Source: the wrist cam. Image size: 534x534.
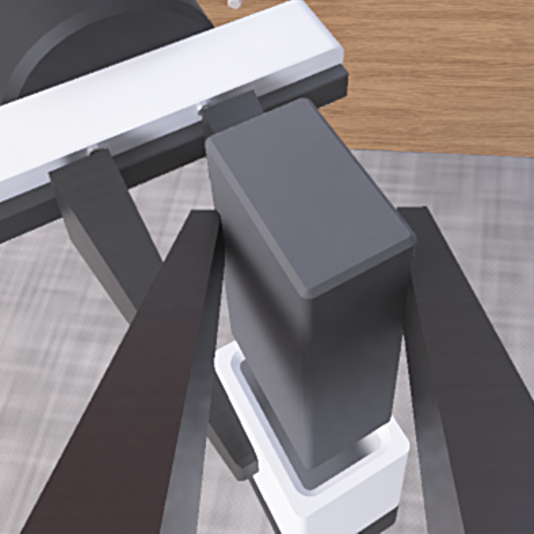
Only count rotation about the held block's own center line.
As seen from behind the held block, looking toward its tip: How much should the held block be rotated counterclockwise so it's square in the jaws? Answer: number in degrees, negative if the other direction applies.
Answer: -29
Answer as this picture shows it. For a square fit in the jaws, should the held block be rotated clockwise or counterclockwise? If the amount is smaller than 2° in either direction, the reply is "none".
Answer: clockwise
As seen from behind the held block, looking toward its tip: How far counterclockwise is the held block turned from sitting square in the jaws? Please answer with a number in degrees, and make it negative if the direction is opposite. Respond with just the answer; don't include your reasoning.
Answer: 29
